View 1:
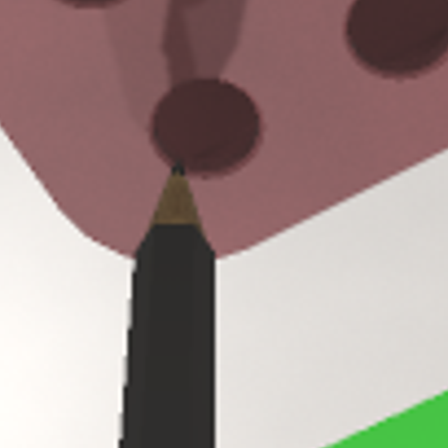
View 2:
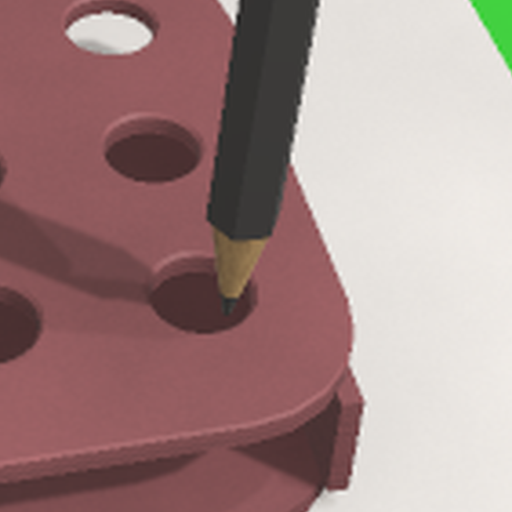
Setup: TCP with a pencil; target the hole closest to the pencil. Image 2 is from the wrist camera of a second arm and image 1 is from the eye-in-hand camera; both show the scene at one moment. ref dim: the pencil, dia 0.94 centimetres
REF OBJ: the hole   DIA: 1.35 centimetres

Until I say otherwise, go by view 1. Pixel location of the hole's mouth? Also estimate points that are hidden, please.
(206, 128)
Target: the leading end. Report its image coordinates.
(178, 162)
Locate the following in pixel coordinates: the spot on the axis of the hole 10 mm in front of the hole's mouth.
(209, 171)
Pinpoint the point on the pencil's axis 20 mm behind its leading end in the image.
(174, 262)
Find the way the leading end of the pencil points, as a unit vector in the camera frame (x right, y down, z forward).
[0.04, -0.39, 0.92]
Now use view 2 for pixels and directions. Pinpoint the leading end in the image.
(226, 313)
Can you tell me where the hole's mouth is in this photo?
(201, 290)
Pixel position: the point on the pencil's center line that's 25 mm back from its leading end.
(250, 174)
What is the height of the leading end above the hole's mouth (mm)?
1
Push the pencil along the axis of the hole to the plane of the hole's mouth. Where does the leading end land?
(225, 318)
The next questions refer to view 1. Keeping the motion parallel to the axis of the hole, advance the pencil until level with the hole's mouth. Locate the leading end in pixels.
(178, 158)
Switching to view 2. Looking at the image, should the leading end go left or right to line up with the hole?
Left
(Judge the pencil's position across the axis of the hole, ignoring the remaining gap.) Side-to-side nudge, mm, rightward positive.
-4 mm
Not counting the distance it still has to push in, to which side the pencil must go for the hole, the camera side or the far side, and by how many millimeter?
To the far side, 4 mm.
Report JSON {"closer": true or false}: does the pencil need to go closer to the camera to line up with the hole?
{"closer": false}
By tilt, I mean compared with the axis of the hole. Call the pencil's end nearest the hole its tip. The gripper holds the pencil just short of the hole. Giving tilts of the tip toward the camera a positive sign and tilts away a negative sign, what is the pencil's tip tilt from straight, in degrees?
-3°
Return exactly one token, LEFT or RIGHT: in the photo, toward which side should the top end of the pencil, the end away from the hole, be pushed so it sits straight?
LEFT
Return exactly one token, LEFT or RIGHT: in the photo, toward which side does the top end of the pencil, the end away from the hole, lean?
RIGHT
